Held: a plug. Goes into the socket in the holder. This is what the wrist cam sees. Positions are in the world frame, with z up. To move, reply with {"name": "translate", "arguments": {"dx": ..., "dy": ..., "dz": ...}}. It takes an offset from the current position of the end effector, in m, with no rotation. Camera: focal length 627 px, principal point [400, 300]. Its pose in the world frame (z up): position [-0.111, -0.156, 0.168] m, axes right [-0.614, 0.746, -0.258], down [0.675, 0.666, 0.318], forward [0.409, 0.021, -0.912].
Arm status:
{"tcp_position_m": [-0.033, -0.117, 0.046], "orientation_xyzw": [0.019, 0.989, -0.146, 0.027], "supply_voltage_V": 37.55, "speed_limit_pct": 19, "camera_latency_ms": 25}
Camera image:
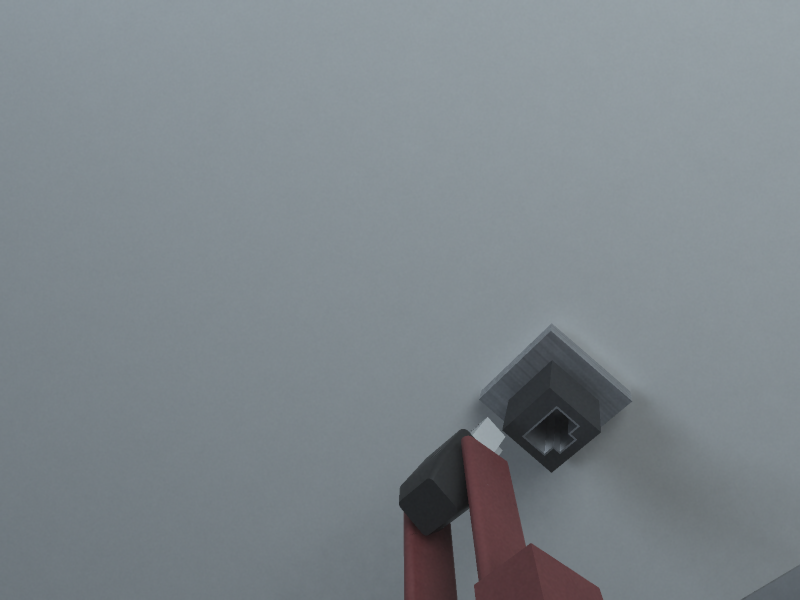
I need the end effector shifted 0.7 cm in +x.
{"name": "translate", "arguments": {"dx": 0.007, "dy": 0.000, "dz": 0.000}}

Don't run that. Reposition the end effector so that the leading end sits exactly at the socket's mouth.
{"name": "translate", "arguments": {"dx": -0.013, "dy": 0.012, "dz": -0.004}}
